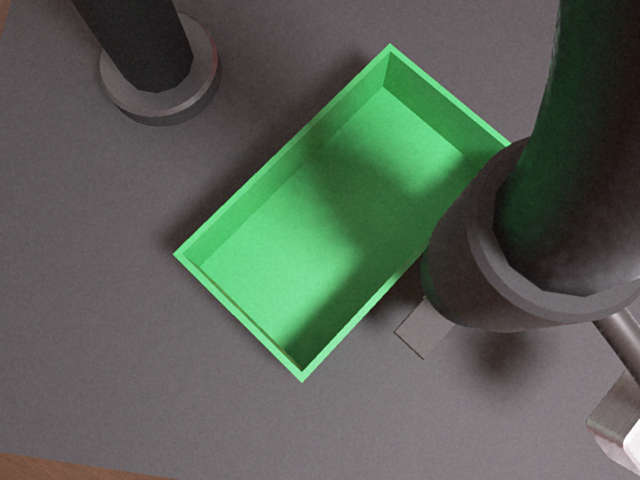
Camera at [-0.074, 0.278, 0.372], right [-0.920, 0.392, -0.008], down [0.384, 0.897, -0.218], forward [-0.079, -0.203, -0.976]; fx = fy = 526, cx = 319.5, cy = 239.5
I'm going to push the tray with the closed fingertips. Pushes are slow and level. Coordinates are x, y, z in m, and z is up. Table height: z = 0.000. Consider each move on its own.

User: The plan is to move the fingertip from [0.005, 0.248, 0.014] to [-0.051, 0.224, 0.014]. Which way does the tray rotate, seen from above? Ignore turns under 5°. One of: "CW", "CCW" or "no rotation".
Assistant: no rotation

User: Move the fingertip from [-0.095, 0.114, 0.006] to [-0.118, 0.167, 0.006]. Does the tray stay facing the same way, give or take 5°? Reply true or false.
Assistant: true

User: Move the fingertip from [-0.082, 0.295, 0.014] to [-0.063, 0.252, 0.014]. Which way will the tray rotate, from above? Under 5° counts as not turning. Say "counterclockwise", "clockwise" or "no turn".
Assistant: clockwise
